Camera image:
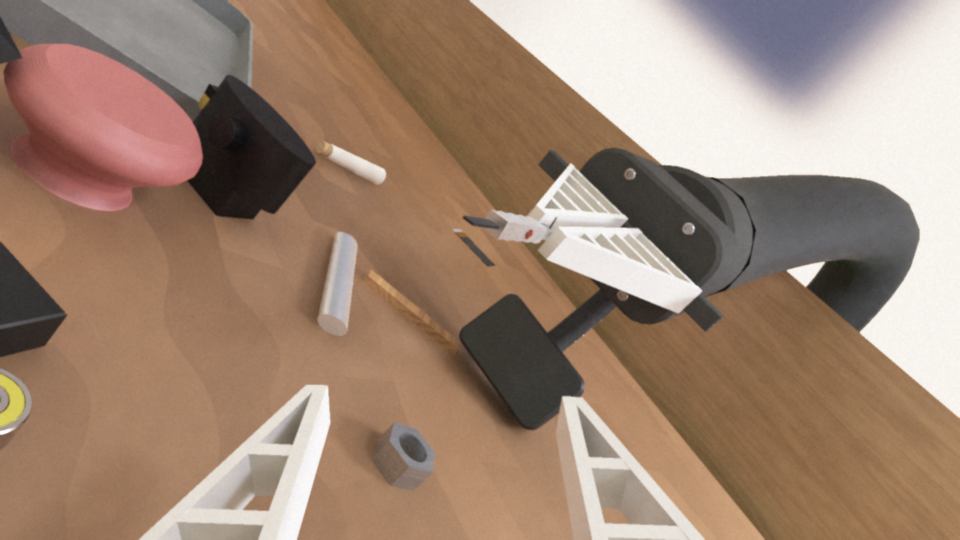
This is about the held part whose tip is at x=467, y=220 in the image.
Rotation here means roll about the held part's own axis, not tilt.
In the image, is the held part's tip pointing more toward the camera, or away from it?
toward

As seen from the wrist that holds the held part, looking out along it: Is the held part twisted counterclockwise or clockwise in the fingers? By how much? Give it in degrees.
11 degrees clockwise
